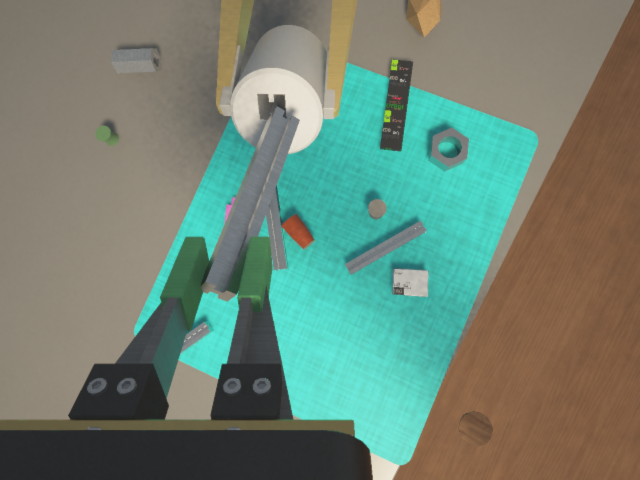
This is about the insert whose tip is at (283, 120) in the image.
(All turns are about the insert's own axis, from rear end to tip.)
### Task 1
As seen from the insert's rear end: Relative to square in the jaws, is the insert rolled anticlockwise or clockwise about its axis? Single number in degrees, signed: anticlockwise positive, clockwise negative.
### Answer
-29.0
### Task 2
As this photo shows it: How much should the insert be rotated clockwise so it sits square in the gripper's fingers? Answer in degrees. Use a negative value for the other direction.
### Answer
-29.0
